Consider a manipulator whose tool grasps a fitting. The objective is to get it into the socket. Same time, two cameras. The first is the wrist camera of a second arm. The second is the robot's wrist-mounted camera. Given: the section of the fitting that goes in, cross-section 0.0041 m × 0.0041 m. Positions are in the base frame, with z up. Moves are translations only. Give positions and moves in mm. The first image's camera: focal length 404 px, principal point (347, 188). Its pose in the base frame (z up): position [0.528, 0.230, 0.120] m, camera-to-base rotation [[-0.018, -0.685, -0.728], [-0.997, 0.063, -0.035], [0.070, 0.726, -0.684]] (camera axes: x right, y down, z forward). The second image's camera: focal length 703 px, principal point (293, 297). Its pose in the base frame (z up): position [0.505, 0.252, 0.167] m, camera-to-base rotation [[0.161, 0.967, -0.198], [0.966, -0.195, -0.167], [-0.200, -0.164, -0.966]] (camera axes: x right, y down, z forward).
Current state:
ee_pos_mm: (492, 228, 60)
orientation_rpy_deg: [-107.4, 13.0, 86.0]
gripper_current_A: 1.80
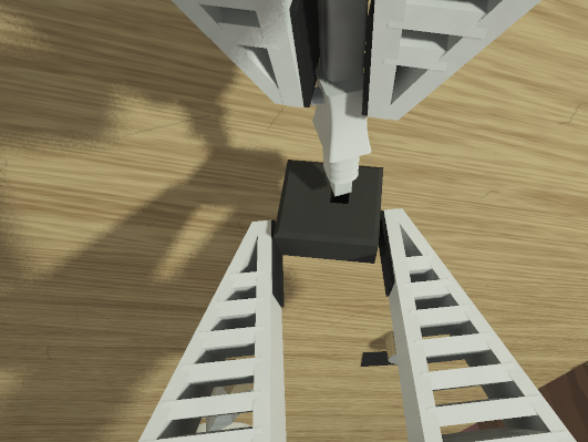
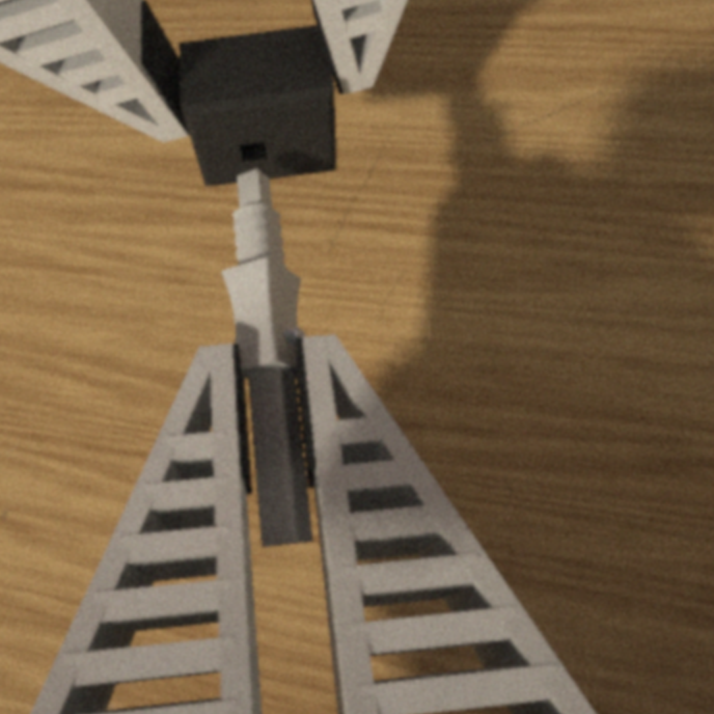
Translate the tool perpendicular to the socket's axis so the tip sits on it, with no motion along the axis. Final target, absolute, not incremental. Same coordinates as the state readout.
(492, 228, 59)
